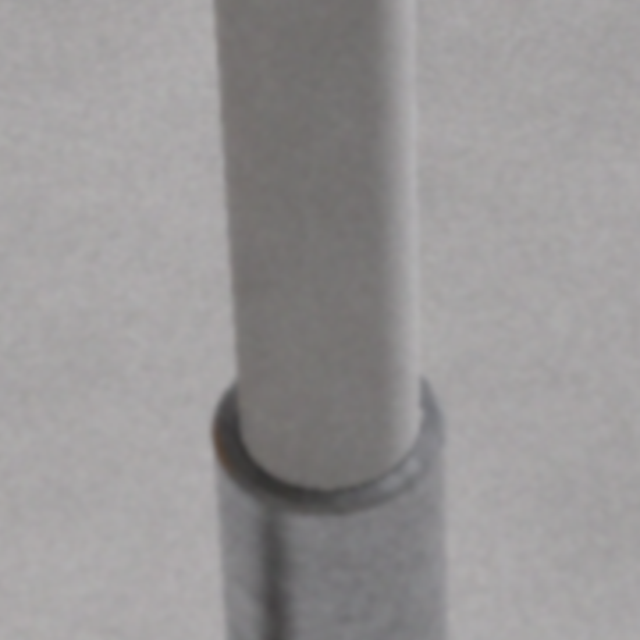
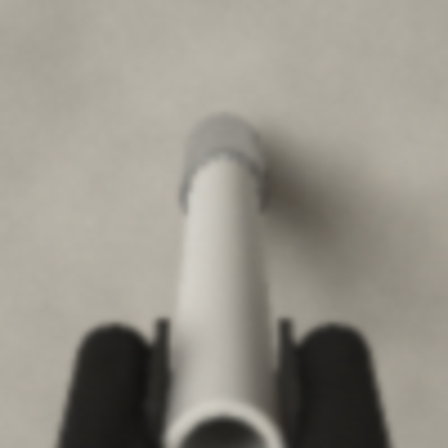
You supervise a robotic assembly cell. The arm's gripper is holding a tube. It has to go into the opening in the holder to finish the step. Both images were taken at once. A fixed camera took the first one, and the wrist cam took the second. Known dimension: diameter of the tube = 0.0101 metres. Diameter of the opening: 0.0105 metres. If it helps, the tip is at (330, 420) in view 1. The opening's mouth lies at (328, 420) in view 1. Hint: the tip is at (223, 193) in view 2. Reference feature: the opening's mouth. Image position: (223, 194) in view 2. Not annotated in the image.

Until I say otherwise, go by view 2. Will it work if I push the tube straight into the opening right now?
Yes. It's lined up and straight, so guide it straight in.

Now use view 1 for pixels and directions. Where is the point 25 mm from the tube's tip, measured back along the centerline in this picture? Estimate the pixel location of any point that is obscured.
(317, 97)

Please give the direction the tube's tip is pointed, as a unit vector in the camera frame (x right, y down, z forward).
[-0.02, 0.77, 0.64]

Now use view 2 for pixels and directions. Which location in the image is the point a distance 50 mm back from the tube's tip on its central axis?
(223, 276)

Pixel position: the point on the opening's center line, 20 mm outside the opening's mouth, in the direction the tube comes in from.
(223, 223)

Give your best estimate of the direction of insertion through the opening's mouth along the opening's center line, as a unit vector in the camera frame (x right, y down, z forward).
[0.00, -0.19, 0.98]

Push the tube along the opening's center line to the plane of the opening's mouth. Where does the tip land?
(223, 193)

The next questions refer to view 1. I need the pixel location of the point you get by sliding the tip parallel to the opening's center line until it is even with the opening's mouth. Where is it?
(330, 422)
